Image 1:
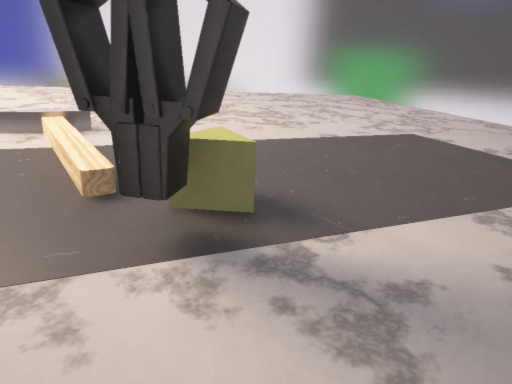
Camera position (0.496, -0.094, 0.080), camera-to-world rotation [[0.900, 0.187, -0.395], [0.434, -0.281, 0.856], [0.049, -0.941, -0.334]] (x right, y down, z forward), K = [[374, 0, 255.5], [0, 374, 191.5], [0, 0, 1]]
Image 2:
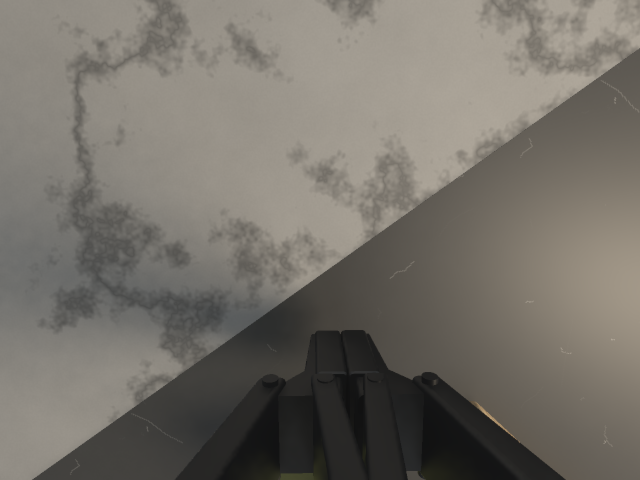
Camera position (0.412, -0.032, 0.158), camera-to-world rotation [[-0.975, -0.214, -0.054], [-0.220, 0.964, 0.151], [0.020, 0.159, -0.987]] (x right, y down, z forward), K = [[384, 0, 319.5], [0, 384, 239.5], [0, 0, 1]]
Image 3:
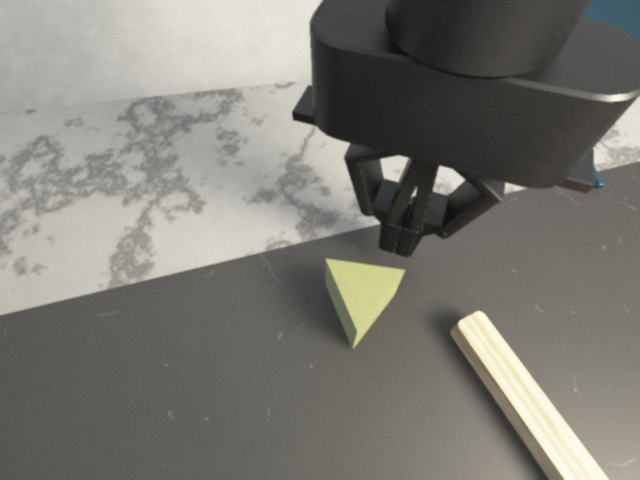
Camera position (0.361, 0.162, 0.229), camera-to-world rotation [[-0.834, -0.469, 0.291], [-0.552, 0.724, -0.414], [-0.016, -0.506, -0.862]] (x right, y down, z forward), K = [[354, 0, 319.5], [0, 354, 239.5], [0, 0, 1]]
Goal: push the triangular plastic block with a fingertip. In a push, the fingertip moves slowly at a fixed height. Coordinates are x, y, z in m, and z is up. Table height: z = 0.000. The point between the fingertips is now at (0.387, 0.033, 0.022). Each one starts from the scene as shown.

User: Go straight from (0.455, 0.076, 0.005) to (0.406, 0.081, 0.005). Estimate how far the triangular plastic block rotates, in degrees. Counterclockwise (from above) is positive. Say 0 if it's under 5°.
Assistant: 0

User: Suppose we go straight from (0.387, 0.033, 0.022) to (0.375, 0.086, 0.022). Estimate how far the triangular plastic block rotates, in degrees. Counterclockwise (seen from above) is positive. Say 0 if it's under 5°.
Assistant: -41

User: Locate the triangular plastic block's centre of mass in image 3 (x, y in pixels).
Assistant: (359, 297)

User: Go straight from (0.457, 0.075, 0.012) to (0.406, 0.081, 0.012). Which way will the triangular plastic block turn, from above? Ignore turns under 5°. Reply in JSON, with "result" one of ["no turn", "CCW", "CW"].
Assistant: {"result": "no turn"}

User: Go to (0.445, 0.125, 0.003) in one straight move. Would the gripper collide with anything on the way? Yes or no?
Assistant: Yes

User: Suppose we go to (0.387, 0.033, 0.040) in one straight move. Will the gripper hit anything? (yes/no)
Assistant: no
